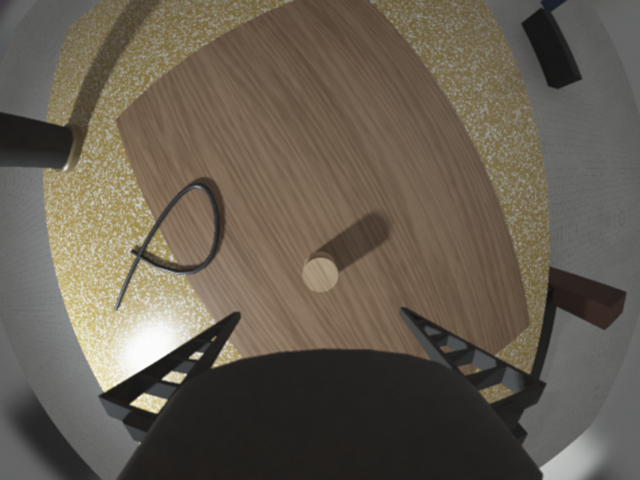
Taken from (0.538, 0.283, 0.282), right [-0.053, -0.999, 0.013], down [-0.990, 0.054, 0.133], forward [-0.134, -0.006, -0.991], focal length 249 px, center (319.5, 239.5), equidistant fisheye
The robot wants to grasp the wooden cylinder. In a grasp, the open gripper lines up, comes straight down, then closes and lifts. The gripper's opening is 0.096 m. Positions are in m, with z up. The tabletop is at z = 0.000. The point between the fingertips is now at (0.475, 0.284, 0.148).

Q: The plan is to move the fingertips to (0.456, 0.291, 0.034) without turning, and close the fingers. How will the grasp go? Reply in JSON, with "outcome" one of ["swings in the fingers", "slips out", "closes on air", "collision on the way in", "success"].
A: {"outcome": "slips out"}

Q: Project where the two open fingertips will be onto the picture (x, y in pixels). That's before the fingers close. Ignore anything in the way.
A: (267, 286) and (358, 284)

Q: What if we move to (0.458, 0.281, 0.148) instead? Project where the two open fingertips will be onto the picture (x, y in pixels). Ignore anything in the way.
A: (249, 339) and (402, 334)

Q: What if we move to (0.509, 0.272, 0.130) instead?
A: (259, 253) and (408, 250)

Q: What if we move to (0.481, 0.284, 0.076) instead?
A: (263, 273) and (373, 271)

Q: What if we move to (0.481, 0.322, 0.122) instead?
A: (202, 292) and (334, 292)

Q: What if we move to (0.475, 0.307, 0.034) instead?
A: (251, 269) and (343, 268)

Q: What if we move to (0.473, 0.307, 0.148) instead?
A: (207, 317) and (361, 318)

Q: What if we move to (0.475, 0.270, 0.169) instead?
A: (254, 330) and (433, 322)

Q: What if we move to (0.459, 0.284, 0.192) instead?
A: (223, 380) and (422, 374)
